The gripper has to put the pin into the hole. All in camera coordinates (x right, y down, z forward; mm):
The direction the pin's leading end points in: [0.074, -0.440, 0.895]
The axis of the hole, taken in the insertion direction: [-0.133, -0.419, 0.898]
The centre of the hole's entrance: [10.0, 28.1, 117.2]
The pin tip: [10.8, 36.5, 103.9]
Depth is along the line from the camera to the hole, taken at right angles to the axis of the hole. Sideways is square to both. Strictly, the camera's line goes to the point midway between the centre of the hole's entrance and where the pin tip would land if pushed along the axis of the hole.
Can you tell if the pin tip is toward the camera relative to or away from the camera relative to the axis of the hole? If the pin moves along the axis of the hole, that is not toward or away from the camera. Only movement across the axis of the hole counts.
Away
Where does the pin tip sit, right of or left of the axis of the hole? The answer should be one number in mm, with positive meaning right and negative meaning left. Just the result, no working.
-2
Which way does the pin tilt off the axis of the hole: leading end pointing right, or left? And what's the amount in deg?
Right, 12°
